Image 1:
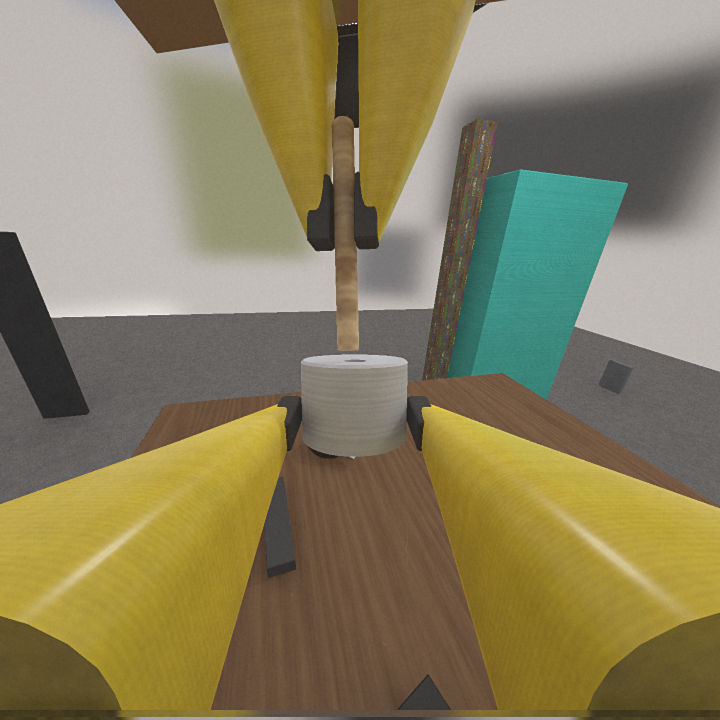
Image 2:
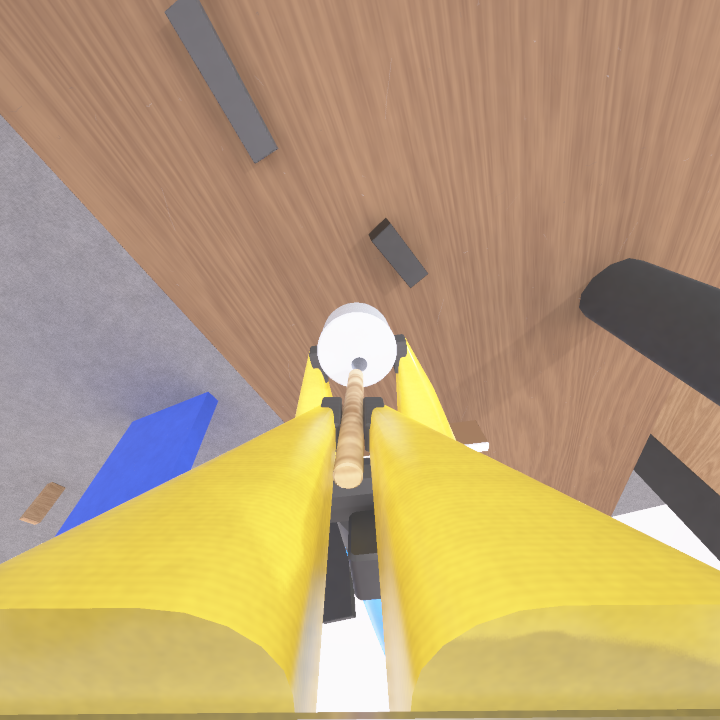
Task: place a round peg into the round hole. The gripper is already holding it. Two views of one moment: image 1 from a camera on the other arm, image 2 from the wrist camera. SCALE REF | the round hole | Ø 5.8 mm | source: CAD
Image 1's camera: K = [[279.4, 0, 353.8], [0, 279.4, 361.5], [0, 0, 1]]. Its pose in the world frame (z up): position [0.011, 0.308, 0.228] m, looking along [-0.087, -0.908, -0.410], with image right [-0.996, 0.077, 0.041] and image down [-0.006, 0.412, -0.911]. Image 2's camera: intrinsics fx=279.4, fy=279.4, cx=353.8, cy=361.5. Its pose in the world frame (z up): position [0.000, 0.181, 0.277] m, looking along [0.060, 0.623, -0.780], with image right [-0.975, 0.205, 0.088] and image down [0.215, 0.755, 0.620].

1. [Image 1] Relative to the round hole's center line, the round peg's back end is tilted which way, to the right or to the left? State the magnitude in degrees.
Left, 1.4 degrees
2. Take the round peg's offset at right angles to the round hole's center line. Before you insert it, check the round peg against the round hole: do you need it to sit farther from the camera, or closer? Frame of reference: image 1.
Farther
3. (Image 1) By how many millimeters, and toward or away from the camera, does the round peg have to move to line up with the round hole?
2.8 mm away from the camera.
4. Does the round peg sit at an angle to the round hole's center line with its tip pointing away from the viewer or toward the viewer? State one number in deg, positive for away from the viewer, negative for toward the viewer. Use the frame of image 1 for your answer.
-5.6
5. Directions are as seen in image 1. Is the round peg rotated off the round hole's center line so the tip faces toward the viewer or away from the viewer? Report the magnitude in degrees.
Toward, 5.6 degrees
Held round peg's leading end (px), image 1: (348, 350)
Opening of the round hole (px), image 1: (355, 360)
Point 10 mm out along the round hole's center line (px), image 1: (355, 320)
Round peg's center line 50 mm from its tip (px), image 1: (343, 138)
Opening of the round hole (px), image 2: (359, 364)
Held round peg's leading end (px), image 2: (356, 375)
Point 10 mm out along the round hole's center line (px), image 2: (360, 376)
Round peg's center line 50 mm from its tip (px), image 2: (348, 464)
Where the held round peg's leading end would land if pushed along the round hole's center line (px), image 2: (355, 372)
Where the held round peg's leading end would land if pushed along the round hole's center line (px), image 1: (348, 362)
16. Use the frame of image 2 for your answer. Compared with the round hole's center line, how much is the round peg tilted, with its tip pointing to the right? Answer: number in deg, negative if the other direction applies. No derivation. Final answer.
1.9
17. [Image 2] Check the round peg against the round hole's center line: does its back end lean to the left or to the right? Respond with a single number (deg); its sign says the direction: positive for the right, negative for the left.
-1.9
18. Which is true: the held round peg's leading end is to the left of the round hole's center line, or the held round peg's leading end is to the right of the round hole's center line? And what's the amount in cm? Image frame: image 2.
Left, 0.13 cm
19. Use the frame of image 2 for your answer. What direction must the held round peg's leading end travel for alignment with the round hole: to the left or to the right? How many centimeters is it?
Right, 0.13 cm
